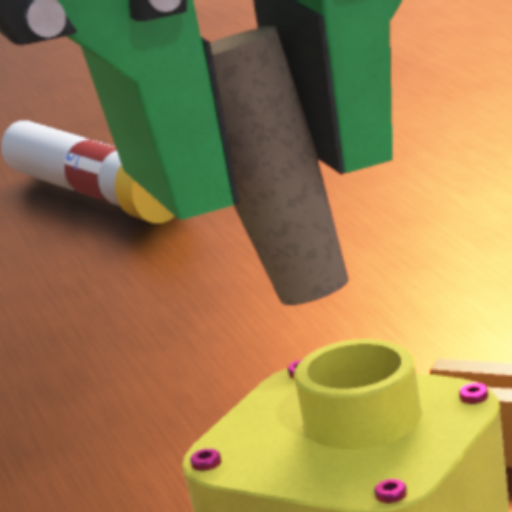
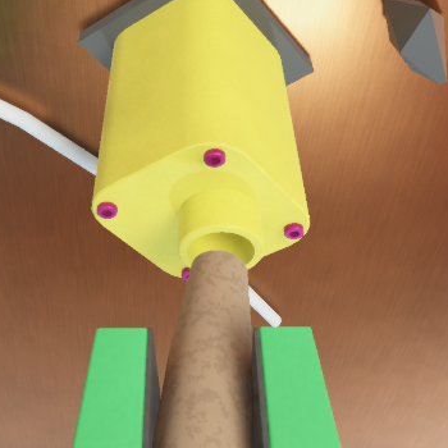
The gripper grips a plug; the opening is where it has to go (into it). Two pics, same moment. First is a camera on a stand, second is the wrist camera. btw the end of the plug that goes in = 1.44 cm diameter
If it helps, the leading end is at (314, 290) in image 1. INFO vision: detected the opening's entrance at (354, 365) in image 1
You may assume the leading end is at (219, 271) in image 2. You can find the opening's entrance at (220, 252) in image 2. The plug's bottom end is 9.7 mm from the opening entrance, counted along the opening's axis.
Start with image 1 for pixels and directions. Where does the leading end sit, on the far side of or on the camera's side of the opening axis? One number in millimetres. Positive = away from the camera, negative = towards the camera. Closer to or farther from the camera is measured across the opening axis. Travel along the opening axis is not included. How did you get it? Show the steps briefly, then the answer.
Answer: Image 1: leading end at (314, 290), opening at (354, 365)
Image 2: leading end at (219, 271), opening at (220, 252)
Let g be the gap along the axis, d the offset away from image 1's camera, and s the offset to the right in image 1
s ≈ -4.1 mm
In image 1 it looks 12.2 mm out along the axis: 0.89 g + 0.45 d = 12.2
In image 2 it looks 3.4 mm out along the axis: 0.84 g - 0.49 d + 0.22 s = 3.4
Solving: g = 9.7 mm, d = 7.9 mm
Answer: +7.9
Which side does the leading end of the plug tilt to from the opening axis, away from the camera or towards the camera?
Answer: Towards
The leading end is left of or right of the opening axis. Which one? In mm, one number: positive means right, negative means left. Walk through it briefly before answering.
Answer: Leading end at (314, 290), opening at (354, 365)
Gap along the axis ≈ 9.7 mm
Pushed straight in, it lands at (324, 346)
Its miss has a component of 26.4 px left
Scale that way ≈ 6.46 px/mm
Offset = 26.4 / 6.46 = 4.1 mm
Answer: -4.1
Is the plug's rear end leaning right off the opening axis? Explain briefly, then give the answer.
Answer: Leading end at (314, 290)
30 mm back along its center line: (243, 96)
If it were straight, that would be at (281, 94)
The difference has a component of 38.2 px left
At about 7.08 px/mm, that's 38.2 / 7.08 = 5.4 mm
Its rear end leans asin(5.4 / 30) = 10° that way, so its leading end points right
Answer: No
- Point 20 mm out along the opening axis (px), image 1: (334, 243)
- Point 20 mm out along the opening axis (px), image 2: (225, 348)
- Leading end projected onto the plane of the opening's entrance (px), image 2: (217, 227)
